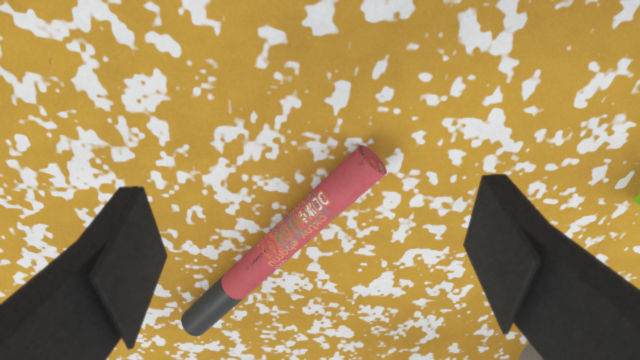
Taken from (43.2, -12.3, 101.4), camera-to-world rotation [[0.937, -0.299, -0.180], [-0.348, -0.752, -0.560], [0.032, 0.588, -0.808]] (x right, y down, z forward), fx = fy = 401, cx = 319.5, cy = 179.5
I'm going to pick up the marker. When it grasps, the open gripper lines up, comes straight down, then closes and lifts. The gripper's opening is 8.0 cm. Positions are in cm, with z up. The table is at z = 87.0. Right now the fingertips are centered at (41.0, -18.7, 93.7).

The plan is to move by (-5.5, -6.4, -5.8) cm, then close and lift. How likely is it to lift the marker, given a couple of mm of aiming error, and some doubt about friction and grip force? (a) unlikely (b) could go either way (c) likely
b
